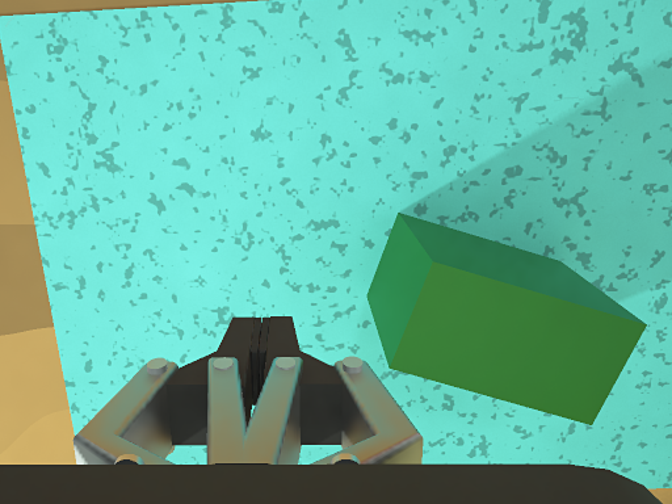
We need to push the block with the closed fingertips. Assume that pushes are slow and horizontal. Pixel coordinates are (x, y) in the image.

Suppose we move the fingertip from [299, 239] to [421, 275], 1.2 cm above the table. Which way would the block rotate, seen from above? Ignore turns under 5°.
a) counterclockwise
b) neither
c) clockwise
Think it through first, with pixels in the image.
In the image, it goes mostly right.
The center of mass is at [485, 308]. Projected to the push's height, it's at [470, 289].
The push's line passes through the center of mass.
Pushing right, through the center of mass, slides it with almost no turn.
Answer: b
